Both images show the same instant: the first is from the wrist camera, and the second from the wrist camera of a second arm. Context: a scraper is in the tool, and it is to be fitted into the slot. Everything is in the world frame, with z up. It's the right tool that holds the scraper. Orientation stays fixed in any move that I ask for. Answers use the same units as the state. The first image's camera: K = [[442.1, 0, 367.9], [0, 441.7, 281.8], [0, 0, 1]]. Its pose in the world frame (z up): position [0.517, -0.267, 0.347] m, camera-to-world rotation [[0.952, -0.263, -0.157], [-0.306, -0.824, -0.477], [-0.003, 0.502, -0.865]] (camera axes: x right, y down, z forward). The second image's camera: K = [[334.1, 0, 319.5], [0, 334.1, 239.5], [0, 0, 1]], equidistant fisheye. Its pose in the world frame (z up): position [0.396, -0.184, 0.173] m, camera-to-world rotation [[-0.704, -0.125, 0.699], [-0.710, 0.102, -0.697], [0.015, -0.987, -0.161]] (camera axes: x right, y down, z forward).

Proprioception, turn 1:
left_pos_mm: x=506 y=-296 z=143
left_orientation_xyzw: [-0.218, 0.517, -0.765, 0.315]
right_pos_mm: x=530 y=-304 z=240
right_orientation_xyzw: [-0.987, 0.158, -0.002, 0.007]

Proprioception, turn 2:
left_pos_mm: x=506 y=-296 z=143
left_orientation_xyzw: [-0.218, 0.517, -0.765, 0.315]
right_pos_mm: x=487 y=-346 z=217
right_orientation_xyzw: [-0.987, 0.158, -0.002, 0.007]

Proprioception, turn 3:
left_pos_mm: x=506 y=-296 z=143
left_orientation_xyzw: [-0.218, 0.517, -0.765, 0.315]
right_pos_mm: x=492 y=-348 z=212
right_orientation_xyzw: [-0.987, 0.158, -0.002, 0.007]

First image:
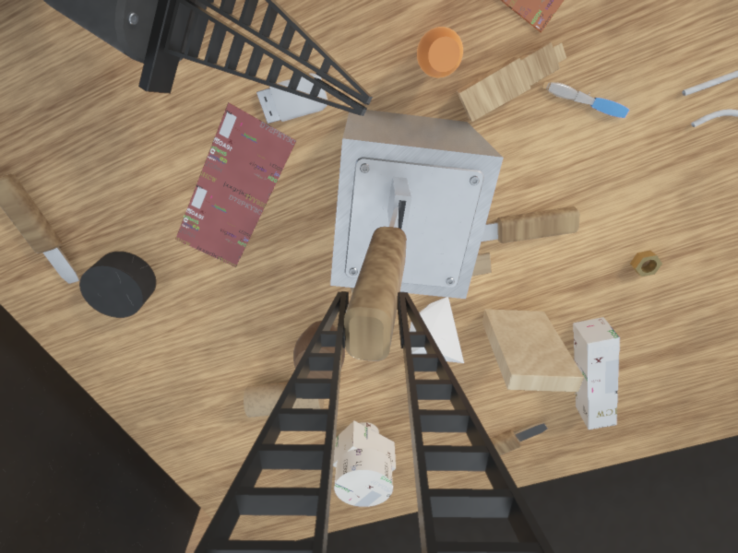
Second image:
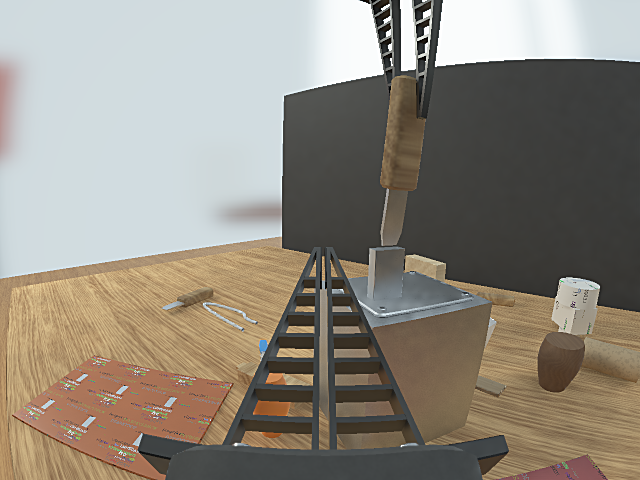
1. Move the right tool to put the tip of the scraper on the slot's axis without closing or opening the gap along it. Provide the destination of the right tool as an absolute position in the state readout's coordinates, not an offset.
x=494 y=-349 z=212
